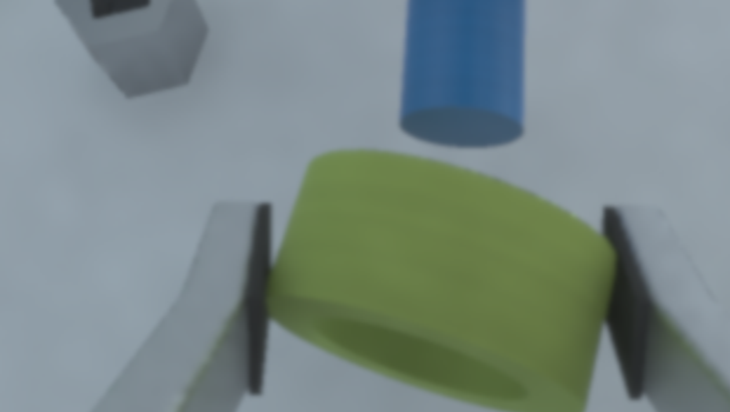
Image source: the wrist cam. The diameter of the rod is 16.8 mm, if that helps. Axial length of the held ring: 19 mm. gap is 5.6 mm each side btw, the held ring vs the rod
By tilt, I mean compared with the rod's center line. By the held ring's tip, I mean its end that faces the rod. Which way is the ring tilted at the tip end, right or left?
Right
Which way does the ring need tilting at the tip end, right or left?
Left
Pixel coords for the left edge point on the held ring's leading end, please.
(308, 171)
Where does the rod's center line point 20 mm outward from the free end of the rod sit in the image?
(455, 280)
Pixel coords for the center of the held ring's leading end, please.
(458, 216)
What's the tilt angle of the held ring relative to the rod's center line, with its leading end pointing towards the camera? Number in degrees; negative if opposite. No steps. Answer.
-1
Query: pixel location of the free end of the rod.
(461, 128)
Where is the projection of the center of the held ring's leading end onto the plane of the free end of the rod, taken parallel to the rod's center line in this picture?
(461, 133)
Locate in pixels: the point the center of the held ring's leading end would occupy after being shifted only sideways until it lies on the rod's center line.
(457, 212)
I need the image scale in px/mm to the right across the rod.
7.5
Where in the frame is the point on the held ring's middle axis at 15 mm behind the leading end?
(426, 330)
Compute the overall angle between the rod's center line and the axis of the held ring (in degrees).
13°
